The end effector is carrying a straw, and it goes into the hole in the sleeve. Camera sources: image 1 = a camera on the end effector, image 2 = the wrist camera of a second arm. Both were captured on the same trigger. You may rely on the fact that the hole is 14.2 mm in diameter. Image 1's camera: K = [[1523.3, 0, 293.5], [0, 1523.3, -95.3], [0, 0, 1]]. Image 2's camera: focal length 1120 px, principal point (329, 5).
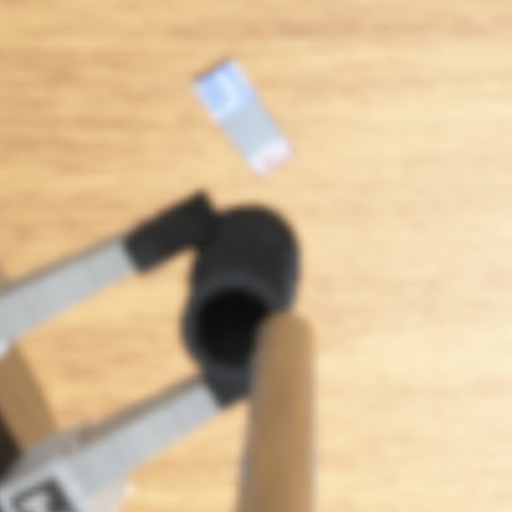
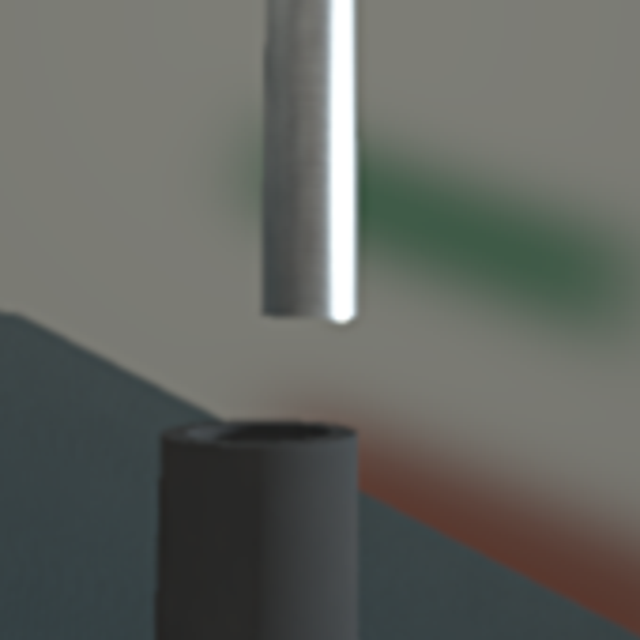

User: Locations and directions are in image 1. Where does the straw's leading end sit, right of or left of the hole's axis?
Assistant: Right
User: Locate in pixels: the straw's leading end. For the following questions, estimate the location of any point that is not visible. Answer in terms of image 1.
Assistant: (287, 343)
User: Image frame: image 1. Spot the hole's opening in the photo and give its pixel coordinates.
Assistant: (234, 327)
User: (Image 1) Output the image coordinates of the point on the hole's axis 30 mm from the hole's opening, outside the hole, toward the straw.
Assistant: (223, 382)
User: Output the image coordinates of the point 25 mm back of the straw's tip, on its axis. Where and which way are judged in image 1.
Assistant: (283, 392)
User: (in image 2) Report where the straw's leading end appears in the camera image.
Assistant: (308, 316)
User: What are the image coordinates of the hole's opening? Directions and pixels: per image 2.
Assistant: (259, 431)
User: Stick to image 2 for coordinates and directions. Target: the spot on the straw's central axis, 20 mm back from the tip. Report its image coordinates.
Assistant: (309, 129)
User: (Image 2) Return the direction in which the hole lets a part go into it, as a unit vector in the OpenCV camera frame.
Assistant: [0.00, 0.97, -0.24]
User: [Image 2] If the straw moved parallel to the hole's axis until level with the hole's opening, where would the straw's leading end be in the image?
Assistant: (307, 421)
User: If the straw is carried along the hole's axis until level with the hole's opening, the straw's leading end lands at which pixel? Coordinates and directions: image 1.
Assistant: (289, 325)
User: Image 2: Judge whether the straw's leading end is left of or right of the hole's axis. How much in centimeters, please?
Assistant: 0.5 cm right
